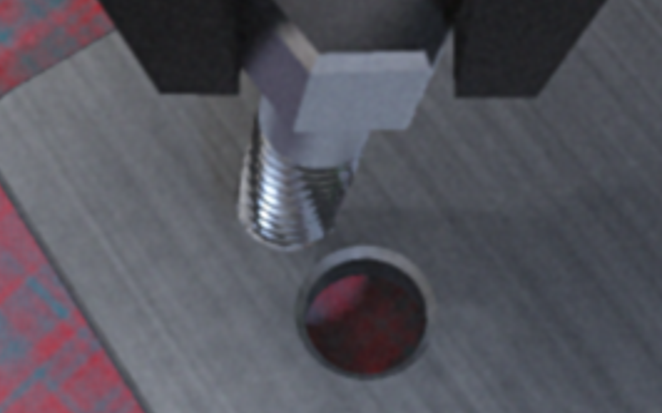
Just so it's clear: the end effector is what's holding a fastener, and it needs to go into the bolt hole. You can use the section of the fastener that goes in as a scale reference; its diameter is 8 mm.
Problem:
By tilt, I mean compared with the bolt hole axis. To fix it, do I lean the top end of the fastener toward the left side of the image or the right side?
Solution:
Left side
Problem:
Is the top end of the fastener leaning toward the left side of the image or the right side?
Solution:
Right side
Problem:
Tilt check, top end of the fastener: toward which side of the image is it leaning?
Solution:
Right
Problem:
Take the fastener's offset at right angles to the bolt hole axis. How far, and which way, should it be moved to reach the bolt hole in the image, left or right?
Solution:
5.9 mm right
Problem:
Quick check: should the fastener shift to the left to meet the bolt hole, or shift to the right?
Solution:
It should shift to the right.
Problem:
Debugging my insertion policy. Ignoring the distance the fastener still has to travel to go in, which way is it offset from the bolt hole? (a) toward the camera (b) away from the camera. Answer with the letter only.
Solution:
b
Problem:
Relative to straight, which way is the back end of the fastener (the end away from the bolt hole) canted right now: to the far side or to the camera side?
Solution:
Far side
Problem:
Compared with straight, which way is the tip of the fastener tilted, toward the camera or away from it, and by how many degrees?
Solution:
Toward the camera, 4°
